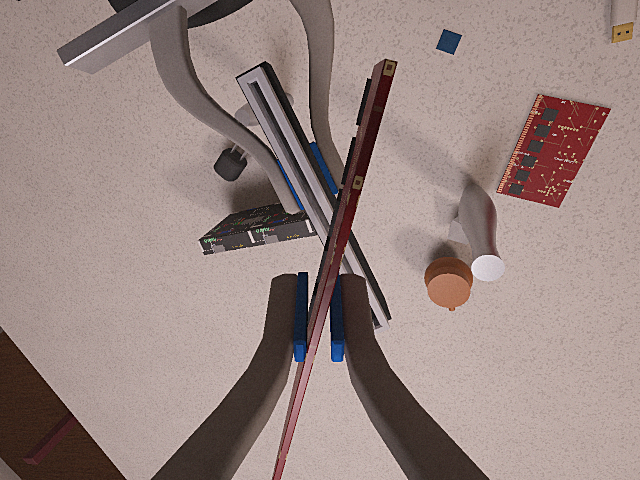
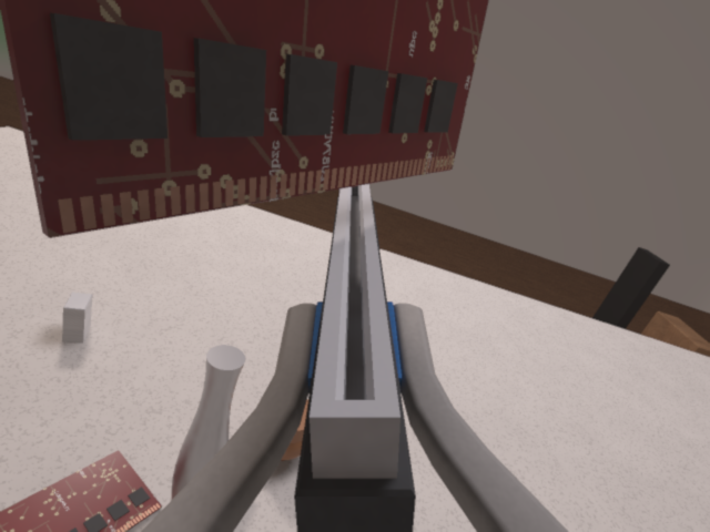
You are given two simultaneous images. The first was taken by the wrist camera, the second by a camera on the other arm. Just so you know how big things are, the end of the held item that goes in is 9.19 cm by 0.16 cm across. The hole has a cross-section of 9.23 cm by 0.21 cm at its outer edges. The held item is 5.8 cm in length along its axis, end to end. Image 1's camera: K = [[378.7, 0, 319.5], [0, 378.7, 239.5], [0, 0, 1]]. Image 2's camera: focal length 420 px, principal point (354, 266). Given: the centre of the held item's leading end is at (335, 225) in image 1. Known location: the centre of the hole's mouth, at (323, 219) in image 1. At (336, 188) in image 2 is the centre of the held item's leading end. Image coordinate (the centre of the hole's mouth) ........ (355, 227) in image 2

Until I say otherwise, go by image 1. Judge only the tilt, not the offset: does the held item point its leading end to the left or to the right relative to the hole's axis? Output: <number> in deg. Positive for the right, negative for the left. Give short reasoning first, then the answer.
Leading end at (335, 225)
50 mm back along its center line: (317, 322)
If it were straight, that would be at (347, 311)
The difference has a component of 30.8 px to the left
At about 5.31 px/mm, that's 30.8 / 5.31 = 5.8 mm
Its tail end leans asin(5.8 / 50) = 7° that way, so its leading end points to the right
Final answer: 7
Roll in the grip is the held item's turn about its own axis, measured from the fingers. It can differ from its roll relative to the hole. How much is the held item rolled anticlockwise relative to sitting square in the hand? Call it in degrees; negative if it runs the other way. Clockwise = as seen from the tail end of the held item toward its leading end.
-13
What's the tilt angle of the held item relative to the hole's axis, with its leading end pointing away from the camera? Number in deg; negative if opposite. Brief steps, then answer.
If it were straight, the held item would be seen about 19° from end-on
It's seen about 22° from end-on
Its tail end leans 22 - 19 = 3° further from the camera, so its leading end points nearer to the camera
Final answer: -3
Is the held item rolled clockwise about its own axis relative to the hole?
Yes
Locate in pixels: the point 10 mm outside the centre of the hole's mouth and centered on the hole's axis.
(323, 229)
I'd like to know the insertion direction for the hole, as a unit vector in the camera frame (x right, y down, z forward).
[-0.01, -0.36, 0.93]
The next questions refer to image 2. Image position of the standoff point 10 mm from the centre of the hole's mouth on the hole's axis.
(355, 173)
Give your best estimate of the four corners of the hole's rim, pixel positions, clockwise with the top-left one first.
(351, 177), (358, 177), (366, 380), (343, 380)
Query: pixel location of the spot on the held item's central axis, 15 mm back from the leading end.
(345, 102)
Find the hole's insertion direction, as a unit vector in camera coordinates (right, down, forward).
[0.00, 0.91, 0.40]
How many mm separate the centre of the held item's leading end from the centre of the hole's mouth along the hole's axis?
7.0 mm
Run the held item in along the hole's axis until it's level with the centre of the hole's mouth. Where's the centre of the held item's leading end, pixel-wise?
(336, 224)
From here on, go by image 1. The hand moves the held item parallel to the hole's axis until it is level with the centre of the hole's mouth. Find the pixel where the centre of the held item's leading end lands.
(334, 218)
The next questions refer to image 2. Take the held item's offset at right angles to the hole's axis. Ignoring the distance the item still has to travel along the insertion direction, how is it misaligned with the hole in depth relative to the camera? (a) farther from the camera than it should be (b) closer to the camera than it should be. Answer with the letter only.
a
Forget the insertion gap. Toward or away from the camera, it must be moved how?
Toward the camera
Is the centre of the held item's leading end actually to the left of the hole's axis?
Yes
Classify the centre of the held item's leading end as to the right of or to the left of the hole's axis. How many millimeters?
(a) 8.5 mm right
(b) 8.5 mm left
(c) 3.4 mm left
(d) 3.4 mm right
c
